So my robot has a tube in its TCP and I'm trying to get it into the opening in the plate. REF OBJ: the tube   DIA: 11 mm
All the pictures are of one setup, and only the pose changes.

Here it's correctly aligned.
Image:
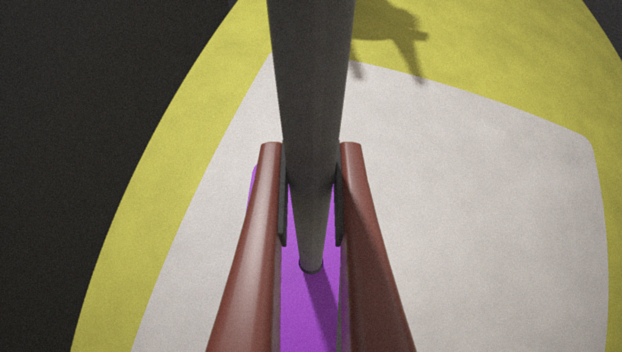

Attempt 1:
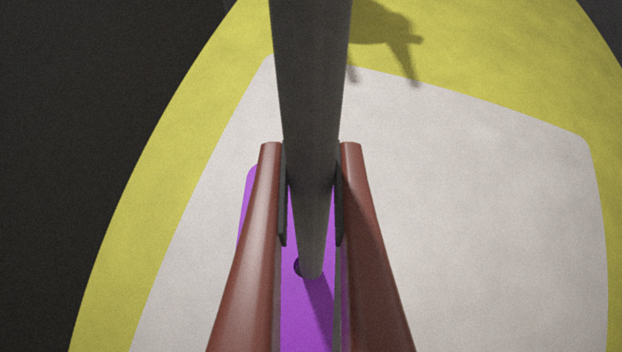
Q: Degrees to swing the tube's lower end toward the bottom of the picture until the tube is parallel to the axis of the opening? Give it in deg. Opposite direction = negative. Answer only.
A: -2
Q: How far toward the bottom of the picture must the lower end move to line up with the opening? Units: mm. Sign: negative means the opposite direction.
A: -2.5
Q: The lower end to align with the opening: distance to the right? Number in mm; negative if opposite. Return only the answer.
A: -2.8
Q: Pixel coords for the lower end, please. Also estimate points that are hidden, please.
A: [311, 268]
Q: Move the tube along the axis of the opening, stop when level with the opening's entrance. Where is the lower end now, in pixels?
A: [311, 270]
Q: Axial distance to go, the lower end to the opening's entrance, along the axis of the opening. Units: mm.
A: Hard to tell from nearly end-on: roughly 0 to 7 mm. A look from the side would settle it.

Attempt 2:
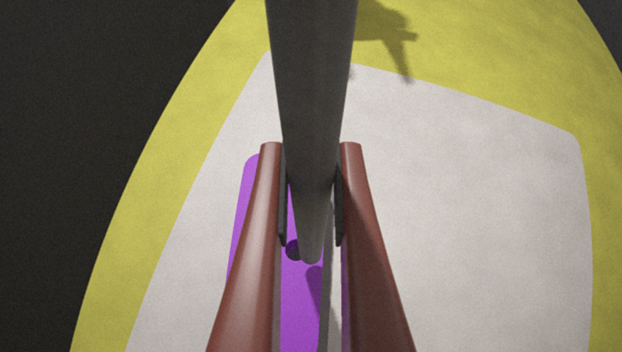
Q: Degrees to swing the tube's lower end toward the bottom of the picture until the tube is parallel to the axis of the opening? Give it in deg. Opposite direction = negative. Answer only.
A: 2
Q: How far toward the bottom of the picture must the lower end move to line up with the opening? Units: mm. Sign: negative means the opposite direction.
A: -5.9
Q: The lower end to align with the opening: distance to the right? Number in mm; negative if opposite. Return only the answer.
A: -7.8
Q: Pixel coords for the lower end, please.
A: [310, 253]
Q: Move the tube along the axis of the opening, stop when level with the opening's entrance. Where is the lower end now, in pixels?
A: [310, 260]
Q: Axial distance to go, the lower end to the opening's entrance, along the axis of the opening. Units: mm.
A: Hard to tell from nearly end-on: roughly 0 to 18 mm. A look from the side would settle it.

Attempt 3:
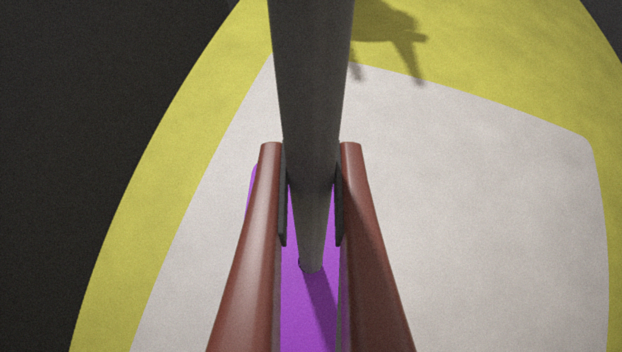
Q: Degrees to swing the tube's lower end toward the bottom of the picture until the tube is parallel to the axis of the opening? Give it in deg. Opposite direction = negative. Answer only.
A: 0
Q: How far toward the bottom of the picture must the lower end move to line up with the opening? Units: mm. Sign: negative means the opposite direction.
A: -1.5
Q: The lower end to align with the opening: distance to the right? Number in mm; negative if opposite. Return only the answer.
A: -0.4
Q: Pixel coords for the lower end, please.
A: [310, 262]
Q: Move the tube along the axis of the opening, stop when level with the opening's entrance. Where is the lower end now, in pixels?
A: [310, 264]
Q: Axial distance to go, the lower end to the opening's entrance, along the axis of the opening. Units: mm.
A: Hard to tell from nearly end-on: roughly 0 to 7 mm. A look from the side would settle it.

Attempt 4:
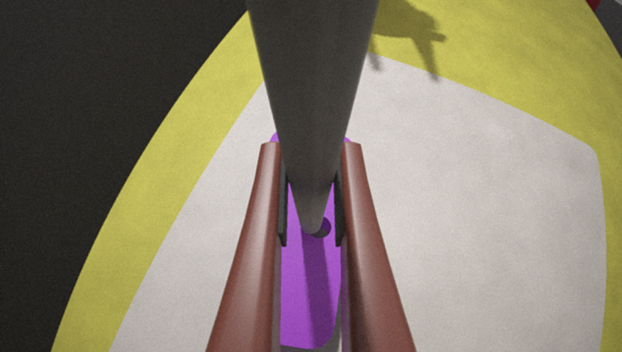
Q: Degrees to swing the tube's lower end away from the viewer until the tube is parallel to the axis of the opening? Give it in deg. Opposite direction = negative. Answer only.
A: -13
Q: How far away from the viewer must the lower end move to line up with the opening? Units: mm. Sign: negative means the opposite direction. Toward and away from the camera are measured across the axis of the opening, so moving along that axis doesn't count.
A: -0.2
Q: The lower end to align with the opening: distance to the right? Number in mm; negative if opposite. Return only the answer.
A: 4.7
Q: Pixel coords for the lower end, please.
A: [310, 223]
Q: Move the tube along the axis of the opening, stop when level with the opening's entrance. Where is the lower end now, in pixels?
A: [310, 225]
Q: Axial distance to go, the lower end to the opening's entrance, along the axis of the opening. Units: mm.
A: 3.7 mm

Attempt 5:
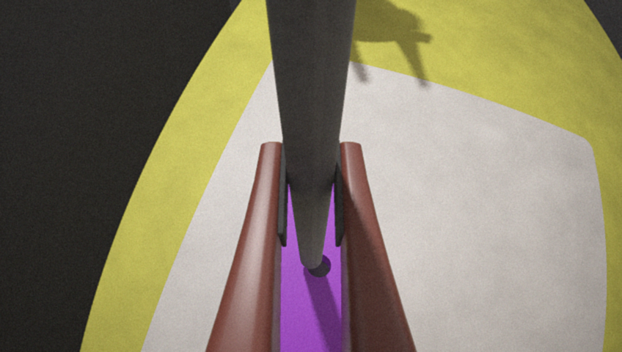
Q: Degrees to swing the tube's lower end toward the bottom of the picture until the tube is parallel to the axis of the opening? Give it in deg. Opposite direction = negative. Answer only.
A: 0
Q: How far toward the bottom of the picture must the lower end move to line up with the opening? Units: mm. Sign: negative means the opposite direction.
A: 2.0
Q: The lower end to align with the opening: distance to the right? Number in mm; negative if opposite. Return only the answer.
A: 4.3
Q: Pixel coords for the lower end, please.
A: [310, 258]
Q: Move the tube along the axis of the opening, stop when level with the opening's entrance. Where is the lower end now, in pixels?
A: [310, 261]
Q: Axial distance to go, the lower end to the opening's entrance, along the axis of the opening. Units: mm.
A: Hard to tell from nearly end-on: roughly 0 to 12 mm. A look from the side would settle it.

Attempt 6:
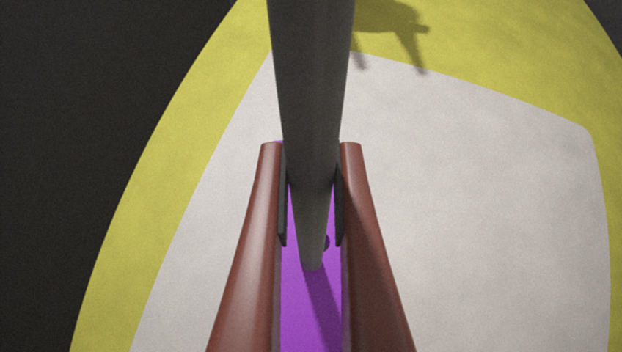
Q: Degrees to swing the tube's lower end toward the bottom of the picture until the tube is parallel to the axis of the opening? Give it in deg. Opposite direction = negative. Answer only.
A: 0
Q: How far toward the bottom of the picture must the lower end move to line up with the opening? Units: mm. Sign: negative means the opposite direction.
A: -10.3
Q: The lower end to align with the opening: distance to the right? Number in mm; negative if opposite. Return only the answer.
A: 3.3
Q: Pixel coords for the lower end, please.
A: [310, 260]
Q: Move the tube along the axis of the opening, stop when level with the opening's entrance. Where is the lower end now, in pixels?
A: [310, 261]
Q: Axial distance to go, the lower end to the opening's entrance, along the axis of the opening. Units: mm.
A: 1.9 mm

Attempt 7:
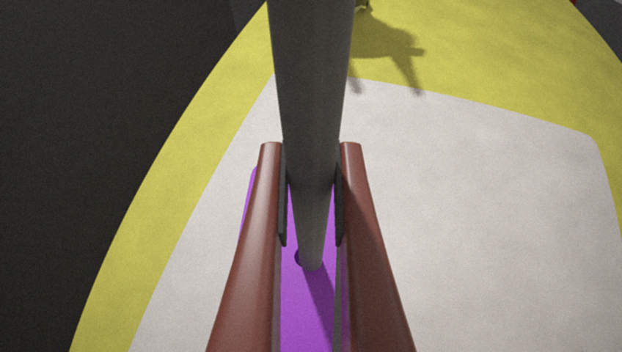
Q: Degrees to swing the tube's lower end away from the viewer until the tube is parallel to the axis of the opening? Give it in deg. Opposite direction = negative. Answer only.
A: -8
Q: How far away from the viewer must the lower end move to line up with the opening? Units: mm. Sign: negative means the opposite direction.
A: 3.0
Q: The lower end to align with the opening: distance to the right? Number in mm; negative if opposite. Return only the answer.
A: -1.7
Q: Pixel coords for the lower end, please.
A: [310, 260]
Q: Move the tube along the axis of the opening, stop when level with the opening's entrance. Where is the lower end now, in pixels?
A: [311, 261]
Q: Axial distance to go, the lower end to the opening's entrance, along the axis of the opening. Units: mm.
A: 0.9 mm
